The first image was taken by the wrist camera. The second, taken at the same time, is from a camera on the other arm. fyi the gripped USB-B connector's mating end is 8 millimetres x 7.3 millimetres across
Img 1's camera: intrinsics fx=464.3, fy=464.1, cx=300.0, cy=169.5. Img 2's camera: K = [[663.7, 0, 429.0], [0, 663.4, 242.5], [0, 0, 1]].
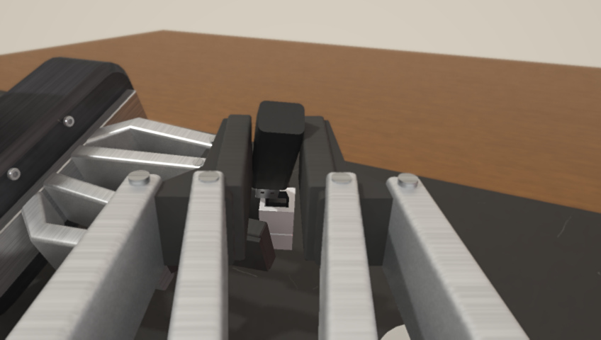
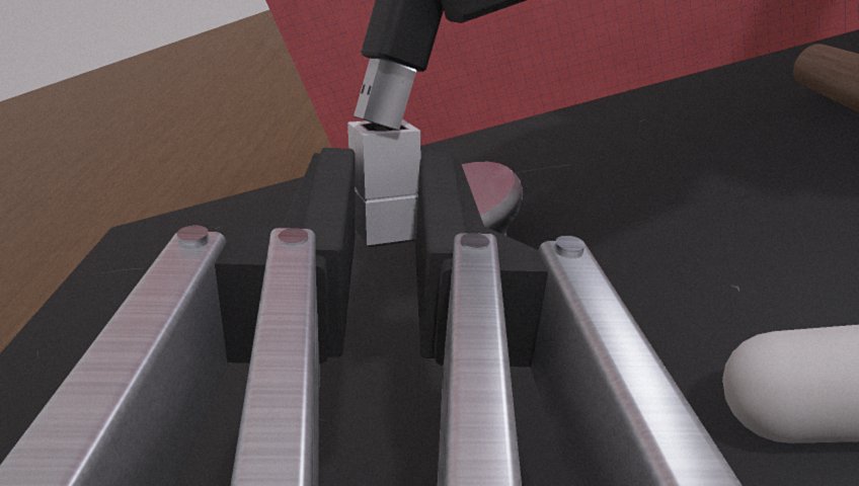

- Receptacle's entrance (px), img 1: (277, 198)
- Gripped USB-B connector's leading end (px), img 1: (266, 189)
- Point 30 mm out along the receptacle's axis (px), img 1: (278, 137)
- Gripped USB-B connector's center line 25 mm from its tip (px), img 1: (272, 160)
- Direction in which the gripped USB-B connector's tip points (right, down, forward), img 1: [-0.14, 0.41, 0.90]
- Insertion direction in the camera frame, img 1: [-0.05, 0.70, 0.71]
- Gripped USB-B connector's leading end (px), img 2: (374, 123)
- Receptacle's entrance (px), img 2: (383, 126)
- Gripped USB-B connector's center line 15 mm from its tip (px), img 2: (396, 48)
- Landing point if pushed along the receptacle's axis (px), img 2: (375, 132)
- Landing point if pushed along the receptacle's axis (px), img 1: (266, 192)

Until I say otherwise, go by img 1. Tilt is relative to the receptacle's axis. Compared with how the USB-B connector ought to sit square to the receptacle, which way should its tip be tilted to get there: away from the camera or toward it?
Toward it

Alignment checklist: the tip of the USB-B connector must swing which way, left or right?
right

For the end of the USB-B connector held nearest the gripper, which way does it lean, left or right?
right

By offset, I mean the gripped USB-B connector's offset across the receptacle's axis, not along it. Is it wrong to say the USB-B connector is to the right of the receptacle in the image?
Yes

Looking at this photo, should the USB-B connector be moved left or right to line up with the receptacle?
It should be moved right.

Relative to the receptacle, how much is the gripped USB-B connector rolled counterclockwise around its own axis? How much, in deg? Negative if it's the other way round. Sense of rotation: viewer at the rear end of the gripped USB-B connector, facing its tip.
4

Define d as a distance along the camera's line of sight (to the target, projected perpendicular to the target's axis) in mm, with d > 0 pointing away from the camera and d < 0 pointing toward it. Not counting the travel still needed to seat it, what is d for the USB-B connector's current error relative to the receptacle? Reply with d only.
3.2

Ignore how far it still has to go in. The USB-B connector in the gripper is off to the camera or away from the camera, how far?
Away from the camera, 3.2 mm.

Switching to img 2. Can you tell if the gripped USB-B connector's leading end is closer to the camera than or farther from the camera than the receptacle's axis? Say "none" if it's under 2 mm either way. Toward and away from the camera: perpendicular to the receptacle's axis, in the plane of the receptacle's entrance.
Closer

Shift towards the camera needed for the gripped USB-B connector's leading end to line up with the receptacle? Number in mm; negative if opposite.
-5.0

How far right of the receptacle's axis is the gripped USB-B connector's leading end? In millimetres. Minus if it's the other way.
-1.6

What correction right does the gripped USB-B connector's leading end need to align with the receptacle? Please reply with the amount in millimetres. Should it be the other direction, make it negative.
1.6
